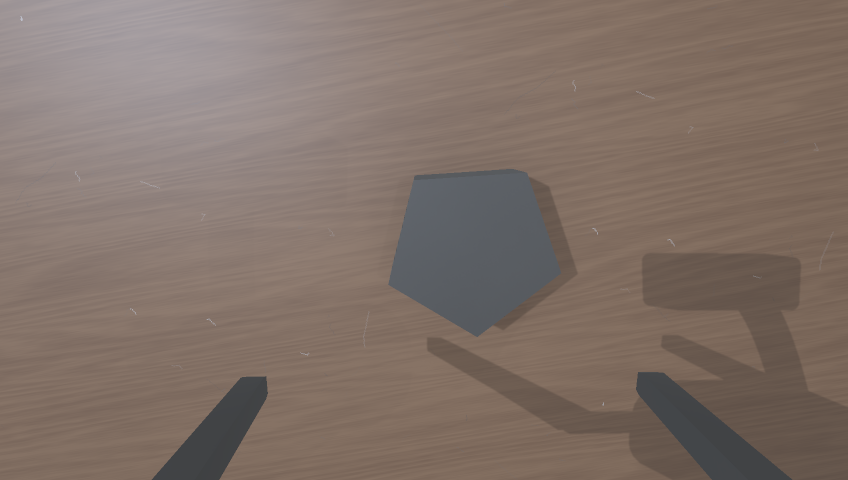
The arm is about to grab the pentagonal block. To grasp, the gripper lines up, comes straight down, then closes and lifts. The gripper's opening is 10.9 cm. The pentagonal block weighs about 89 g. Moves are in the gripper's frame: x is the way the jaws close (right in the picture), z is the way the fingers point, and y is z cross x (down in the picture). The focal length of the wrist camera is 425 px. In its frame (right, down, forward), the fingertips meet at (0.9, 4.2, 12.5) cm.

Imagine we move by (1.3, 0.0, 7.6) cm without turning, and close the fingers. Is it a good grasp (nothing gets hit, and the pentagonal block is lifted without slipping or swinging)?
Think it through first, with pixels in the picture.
Open fingertips: (351, 294) and (583, 292)
Their height above the table: 1.2 cm
Way in: clear.
The fingers overlap it by 1.5 cm from their tips.
They only catch its edge, so the first finger pushes it aside.
Answer: No.

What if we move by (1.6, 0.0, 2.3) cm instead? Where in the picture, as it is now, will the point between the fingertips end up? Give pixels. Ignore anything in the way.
(492, 345)

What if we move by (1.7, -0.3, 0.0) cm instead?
(511, 373)

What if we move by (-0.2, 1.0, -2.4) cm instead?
(454, 475)

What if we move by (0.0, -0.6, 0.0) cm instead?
(453, 365)
